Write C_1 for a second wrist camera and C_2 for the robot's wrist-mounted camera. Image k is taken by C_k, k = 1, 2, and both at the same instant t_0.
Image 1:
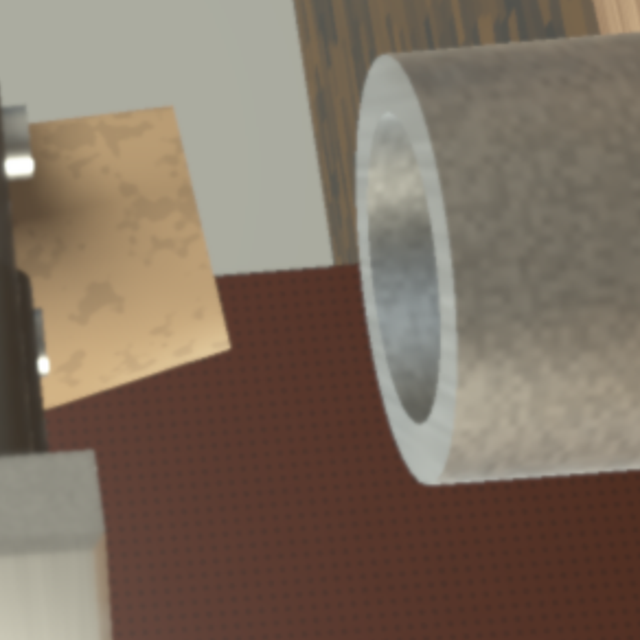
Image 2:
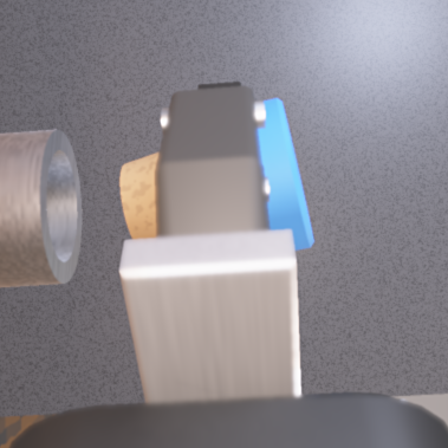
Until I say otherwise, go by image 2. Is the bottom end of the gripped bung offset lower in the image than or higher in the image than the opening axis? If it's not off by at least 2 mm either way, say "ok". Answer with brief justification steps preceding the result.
Tip at [134, 206], opening at [63, 205]
Gap along the axis ≈ 16.4 mm
Pushed straight in, it lands at [68, 210]
Its miss has a component of 5.7 px toward the bottom of the picture
Scale that way ≈ 4.14 px/mm
Offset = 5.7 / 4.14 = 1.4 mm
=> ok
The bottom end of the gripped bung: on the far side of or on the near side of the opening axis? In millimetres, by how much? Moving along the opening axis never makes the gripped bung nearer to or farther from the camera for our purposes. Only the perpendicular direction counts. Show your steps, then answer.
Image 2: tip at [134, 206], opening at [63, 205]
Image 1: tip at [201, 226], opening at [401, 268]
Let g be the gap along the axis, d the offset away from image 2's camera, and s the offset downward in image 2
s ≈ 1.4 mm
In image 2 it looks 17.1 mm out along the axis: 0.96 g + 0.26 d = 17.1
In image 1 it looks -5.0 mm across the axis (down is positive): -0.94 d - 0.35 s = -5.0
Solving: g = 16.5 mm, d = 4.8 mm
=> far side, 4.8 mm
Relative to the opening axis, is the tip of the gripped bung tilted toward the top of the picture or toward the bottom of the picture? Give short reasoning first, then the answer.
Tip at [134, 206]
30 mm back along its center line: [254, 180]
If it were straight, that would be at [257, 198]
The difference has a component of 17.8 px toward the top of the picture
At about 4.17 px/mm, that's 17.8 / 4.17 = 4.3 mm
Its tail end leans asin(4.3 / 30) = 8° that way, so its tip points toward the bottom of the picture
=> down
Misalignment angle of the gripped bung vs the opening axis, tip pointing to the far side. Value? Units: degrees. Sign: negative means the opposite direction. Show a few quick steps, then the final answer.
If it were straight, the gripped bung would be seen about 80° from end-on
It's seen about 75° from end-on
Its tail end leans 80 - 75 = 5° to the near side, so its tip points to the far side
=> 5
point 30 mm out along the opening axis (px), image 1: [49, 297]
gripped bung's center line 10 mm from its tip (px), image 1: [87, 251]
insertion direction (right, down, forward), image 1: [0.99, -0.09, -0.06]
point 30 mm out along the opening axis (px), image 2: [187, 197]
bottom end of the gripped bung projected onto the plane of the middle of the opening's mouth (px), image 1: [394, 210]
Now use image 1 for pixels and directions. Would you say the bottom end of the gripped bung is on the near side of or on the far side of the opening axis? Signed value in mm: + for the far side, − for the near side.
0.5
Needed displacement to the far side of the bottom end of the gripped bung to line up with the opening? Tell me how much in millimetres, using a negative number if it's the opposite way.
-0.5
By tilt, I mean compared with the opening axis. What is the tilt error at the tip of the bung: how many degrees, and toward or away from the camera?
6° toward the camera
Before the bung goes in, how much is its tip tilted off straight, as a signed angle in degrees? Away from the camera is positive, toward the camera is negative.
-6°
